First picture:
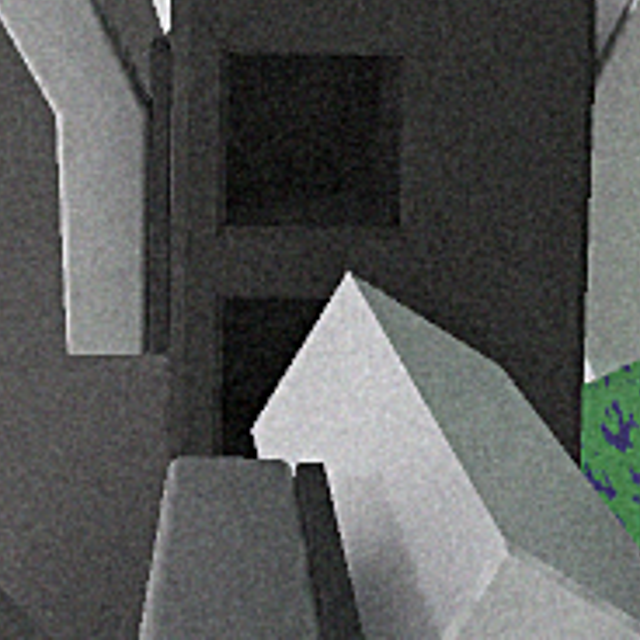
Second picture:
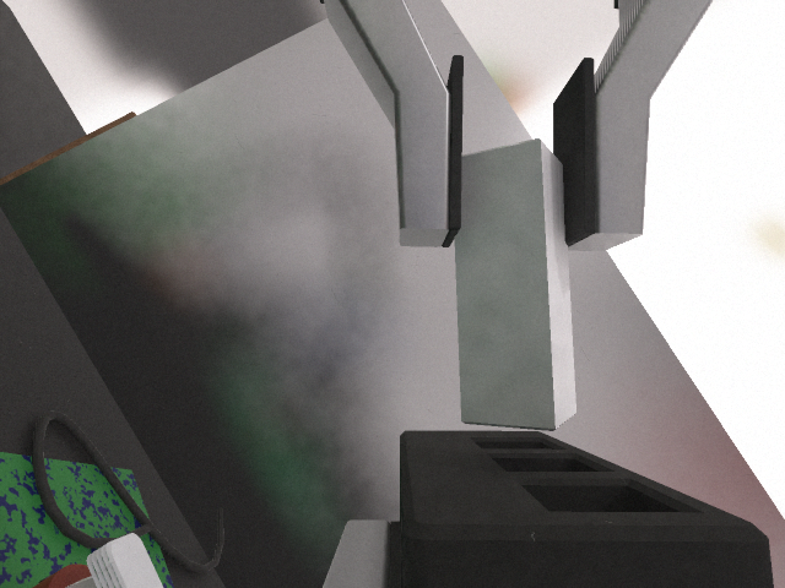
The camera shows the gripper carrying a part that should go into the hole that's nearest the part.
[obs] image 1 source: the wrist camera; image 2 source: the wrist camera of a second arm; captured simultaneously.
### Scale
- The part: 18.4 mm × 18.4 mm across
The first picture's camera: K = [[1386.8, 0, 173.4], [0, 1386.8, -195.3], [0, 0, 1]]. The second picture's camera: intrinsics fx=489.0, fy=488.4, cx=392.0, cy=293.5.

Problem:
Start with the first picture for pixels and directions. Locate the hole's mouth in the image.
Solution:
[309, 387]
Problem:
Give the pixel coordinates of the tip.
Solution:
[375, 395]
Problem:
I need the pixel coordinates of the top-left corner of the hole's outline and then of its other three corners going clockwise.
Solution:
[224, 301], [399, 302], [394, 473], [220, 471]
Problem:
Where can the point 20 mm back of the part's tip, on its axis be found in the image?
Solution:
[421, 486]
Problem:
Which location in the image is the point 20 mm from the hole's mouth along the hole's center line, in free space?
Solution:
[335, 489]
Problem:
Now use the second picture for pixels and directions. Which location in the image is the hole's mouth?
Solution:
[544, 461]
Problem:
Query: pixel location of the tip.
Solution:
[520, 419]
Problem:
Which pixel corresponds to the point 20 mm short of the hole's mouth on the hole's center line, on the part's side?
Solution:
[540, 365]
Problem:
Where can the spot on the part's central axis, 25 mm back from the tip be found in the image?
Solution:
[515, 298]
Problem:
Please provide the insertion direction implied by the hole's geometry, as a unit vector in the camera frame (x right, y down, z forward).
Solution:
[0.00, 0.99, -0.15]
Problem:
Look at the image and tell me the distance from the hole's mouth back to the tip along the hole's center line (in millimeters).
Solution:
9.0
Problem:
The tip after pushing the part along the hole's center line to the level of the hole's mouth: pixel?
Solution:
[522, 464]
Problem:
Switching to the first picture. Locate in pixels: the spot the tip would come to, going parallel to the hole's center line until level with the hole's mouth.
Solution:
[362, 355]
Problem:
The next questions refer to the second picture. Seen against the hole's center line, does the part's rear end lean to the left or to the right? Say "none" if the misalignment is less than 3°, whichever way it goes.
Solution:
none
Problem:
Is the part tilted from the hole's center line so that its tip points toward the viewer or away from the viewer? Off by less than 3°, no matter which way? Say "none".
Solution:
away
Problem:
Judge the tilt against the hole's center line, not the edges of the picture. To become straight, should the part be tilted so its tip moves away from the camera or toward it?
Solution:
It should be tilted so its tip moves toward the camera.
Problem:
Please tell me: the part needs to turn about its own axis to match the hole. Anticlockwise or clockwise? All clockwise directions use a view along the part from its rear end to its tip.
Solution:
anticlockwise
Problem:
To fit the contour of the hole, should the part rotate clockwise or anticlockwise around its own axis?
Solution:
anticlockwise
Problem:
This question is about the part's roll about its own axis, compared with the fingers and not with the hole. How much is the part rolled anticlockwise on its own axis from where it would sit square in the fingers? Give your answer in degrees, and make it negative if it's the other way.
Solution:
-31
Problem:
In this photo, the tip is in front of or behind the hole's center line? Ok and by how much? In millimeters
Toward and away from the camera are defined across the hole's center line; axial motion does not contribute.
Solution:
4.9 mm in front
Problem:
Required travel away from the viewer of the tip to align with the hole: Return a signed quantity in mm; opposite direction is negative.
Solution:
4.9
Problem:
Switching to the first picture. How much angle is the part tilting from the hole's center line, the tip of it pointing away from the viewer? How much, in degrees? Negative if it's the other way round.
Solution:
4
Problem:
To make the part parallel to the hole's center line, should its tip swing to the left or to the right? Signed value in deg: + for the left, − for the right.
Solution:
-3
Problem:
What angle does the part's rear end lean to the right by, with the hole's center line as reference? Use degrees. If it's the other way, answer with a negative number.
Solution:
3
